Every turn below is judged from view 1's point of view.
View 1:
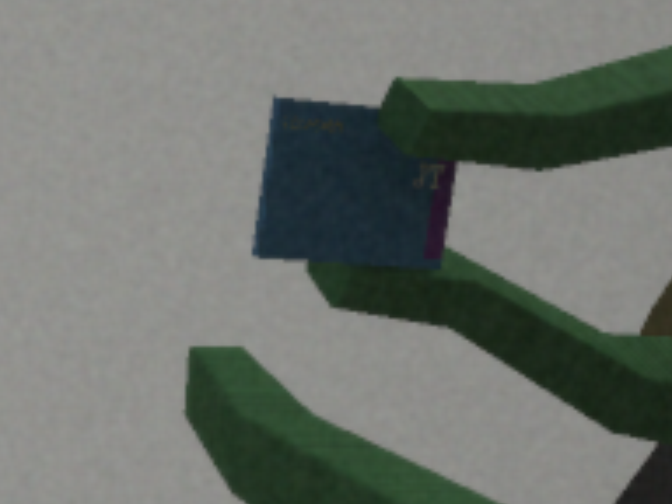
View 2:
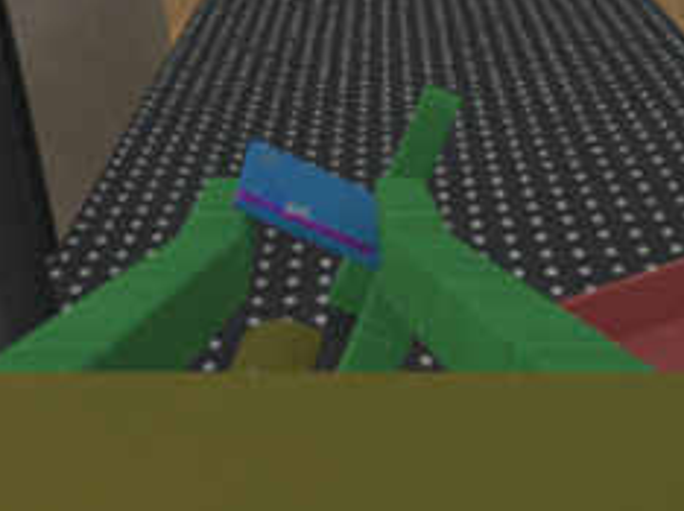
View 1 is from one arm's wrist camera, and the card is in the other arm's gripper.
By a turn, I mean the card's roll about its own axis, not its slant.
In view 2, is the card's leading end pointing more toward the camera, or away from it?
away

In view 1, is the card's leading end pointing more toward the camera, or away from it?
toward

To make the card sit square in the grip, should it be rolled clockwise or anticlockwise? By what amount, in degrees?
clockwise, 25°

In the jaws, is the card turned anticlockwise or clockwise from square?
anticlockwise
